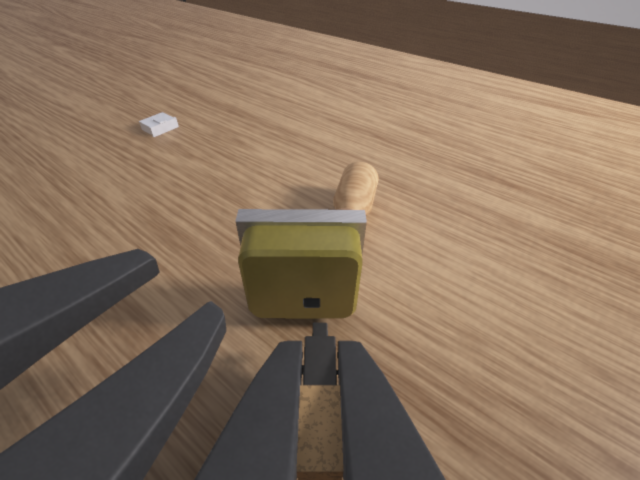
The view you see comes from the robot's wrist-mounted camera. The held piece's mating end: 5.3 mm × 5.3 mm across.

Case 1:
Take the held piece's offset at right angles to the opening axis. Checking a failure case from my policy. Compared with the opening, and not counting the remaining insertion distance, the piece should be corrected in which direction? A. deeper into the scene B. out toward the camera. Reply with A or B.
A
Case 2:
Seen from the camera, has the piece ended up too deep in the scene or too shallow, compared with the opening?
Too shallow
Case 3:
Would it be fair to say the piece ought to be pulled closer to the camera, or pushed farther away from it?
pushed
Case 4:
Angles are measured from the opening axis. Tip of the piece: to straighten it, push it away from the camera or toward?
Toward
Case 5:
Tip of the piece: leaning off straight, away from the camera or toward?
Away
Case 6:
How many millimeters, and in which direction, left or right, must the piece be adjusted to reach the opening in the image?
3 mm, left
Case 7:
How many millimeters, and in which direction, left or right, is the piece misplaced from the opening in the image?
3 mm, right
